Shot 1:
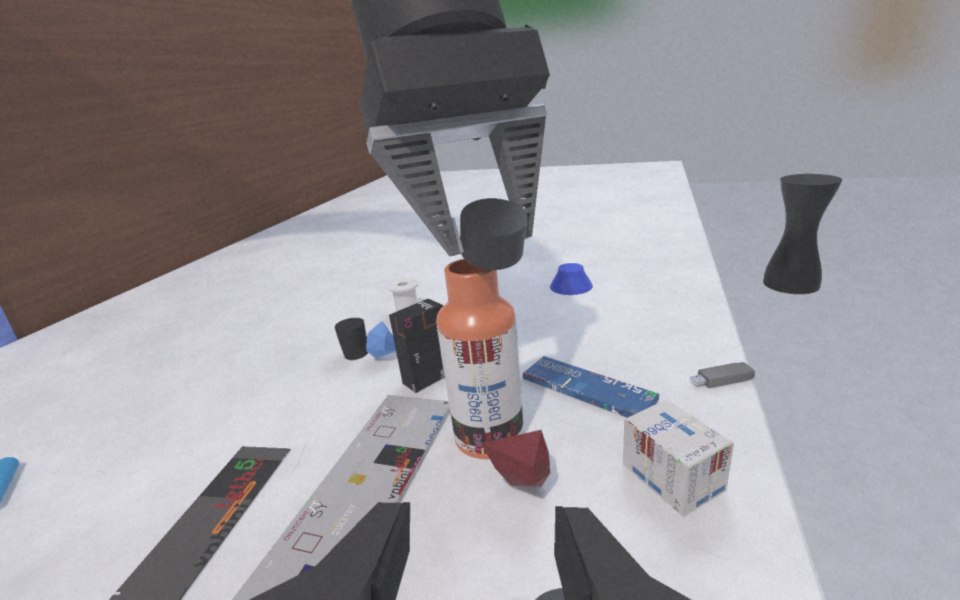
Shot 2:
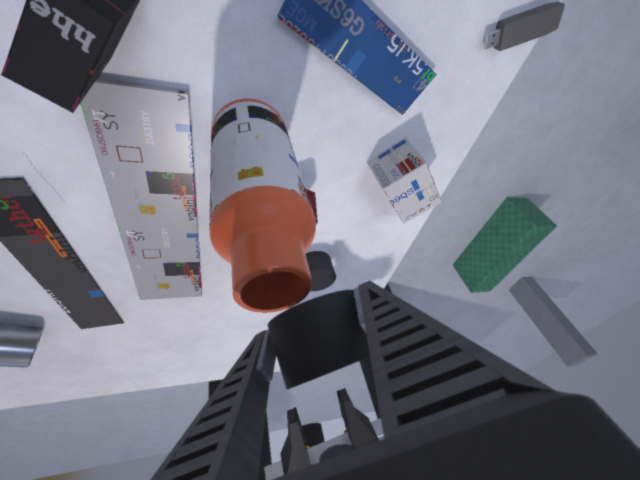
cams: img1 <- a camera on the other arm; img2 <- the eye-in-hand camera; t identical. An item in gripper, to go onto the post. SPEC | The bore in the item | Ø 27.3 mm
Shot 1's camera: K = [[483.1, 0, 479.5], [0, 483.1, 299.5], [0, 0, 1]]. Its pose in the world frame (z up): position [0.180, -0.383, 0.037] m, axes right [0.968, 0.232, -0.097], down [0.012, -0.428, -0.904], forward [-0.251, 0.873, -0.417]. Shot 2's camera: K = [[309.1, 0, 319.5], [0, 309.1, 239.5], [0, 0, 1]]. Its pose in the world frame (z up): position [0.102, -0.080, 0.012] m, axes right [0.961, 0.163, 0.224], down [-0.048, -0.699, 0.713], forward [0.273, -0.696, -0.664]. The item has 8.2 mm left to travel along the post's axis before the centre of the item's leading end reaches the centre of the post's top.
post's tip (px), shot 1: x=470, y=266
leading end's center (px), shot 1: x=491, y=250
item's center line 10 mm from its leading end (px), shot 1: x=492, y=233
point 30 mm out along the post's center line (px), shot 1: x=463, y=207
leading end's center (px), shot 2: x=312, y=308
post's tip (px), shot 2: x=273, y=292
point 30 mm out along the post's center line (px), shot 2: x=287, y=383
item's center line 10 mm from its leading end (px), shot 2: x=323, y=338
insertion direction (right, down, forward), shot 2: [-0.22, -0.71, 0.66]
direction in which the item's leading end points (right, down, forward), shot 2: [-0.35, -0.86, 0.36]
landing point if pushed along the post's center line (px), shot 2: x=308, y=288
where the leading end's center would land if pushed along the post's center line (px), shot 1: x=493, y=265

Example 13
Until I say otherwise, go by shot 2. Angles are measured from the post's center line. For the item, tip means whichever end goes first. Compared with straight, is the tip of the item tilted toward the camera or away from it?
The tip is tilted 19° toward the camera.

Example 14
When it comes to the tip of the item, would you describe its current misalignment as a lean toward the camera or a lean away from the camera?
Toward

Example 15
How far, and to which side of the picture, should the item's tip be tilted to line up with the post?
7° to the right

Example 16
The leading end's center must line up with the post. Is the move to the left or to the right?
left

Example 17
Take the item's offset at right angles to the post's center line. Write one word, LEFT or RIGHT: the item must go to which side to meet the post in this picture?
LEFT

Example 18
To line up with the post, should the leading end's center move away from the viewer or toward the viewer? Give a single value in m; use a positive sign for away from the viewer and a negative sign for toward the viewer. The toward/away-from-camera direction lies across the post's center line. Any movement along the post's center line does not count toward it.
-0.002

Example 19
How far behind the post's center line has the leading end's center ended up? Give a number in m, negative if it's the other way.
0.002
